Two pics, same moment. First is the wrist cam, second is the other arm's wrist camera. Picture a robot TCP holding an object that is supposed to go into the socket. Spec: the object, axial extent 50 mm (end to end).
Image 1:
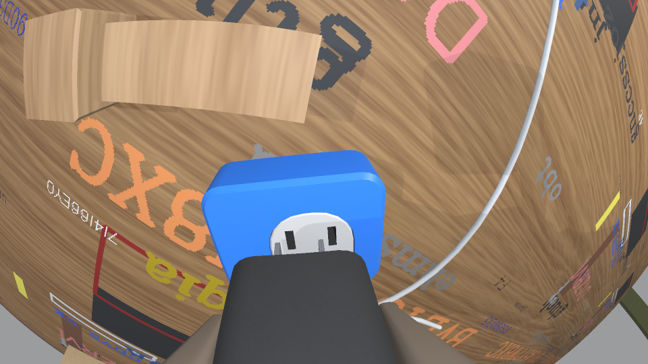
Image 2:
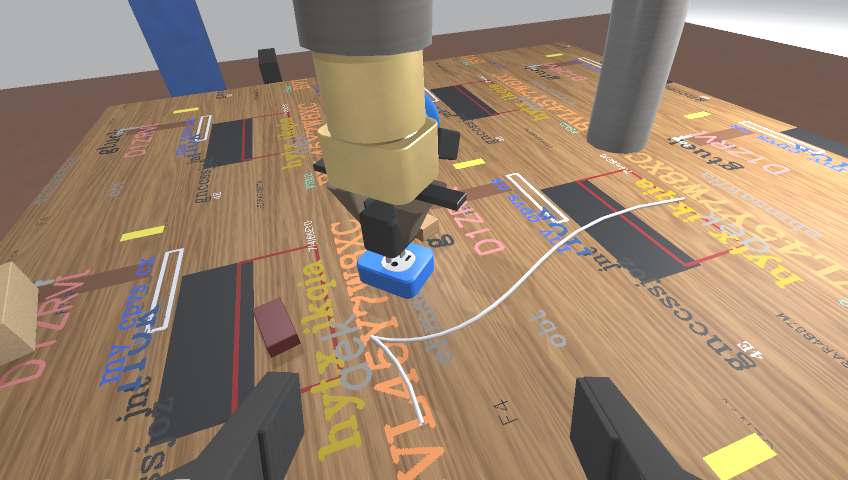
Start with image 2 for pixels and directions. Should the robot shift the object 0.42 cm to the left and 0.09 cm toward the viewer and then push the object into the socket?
Not yet. That move goes the wrong way. Move the object 0.42 cm to the right and 0.09 cm toward the viewer. Then slide it straight in.
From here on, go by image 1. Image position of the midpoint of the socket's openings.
[312, 250]
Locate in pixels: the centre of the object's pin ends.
[301, 260]
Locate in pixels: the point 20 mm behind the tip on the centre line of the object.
[303, 311]
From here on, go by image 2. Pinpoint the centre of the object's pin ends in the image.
[392, 257]
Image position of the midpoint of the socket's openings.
[398, 259]
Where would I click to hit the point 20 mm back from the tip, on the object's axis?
[390, 238]
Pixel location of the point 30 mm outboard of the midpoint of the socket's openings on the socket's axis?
[394, 231]
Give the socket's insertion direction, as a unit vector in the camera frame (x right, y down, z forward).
[0.04, 0.77, 0.63]
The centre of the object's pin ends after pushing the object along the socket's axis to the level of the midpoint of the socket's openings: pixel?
[393, 259]
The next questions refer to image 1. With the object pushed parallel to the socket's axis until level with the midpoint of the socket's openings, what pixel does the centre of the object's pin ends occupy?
[301, 256]
